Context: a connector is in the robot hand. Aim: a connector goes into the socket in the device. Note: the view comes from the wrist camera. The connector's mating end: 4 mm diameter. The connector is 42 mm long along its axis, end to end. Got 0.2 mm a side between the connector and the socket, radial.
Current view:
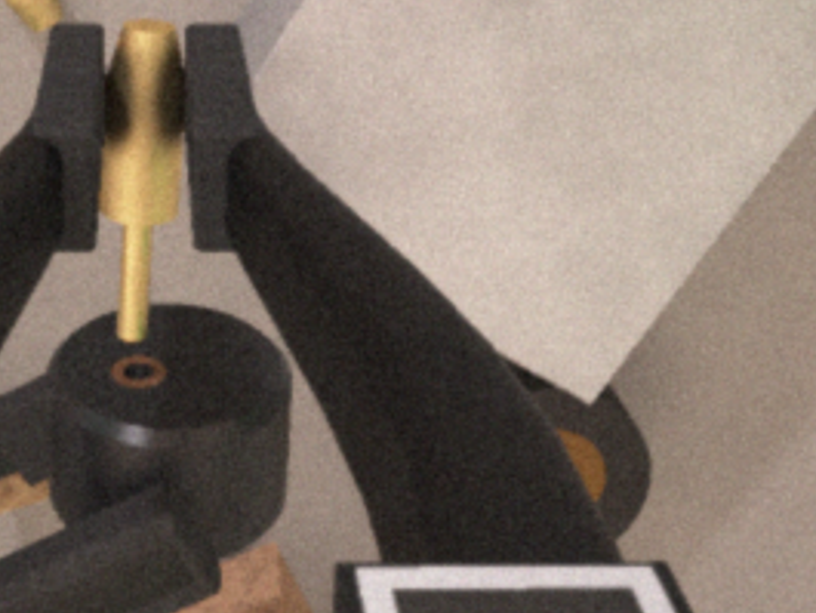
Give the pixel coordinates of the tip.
(131, 337)
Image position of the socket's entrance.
(138, 371)
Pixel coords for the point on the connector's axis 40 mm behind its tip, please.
(148, 44)
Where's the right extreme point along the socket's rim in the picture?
(154, 371)
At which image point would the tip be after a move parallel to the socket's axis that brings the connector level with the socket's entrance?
(131, 386)
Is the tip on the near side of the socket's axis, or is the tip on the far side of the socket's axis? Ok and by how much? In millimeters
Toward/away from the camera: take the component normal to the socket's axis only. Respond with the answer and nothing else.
near side, 3.3 mm
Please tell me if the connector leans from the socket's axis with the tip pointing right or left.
left
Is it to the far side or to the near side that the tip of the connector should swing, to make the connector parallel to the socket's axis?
far side
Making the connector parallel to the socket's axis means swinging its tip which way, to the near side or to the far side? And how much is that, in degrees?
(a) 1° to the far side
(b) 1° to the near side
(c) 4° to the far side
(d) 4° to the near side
c
